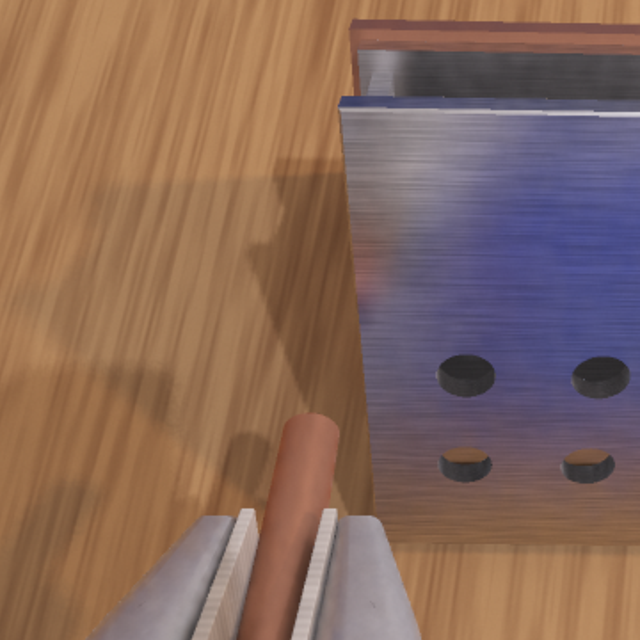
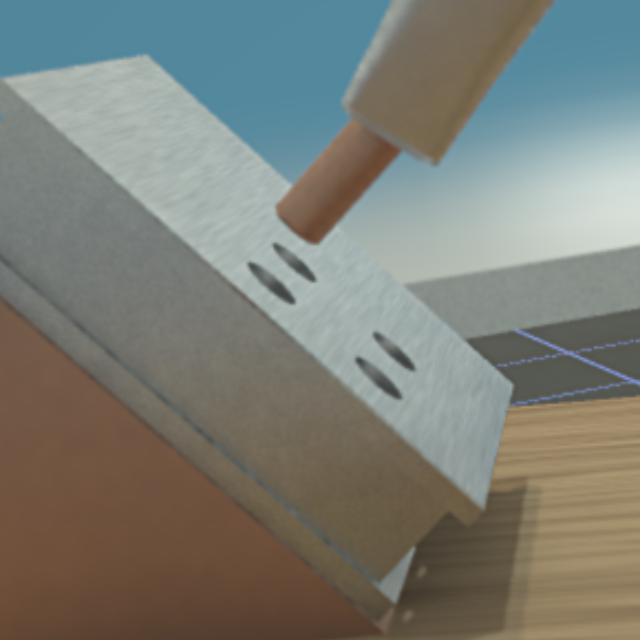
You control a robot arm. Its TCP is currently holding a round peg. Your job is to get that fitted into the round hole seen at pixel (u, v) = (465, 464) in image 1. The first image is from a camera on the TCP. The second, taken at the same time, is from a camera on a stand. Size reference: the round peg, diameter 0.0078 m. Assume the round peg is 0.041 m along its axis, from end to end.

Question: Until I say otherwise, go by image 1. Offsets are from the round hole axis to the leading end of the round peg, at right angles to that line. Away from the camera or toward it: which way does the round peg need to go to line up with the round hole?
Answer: away

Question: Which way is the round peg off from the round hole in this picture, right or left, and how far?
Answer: Left, 24.1 mm

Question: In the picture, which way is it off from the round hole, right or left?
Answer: left

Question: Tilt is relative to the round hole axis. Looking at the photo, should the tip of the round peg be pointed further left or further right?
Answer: It should be pointed further right.

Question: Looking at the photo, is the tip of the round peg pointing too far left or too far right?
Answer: It's pointing too far left.

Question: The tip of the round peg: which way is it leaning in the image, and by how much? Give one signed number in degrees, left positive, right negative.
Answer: 2°
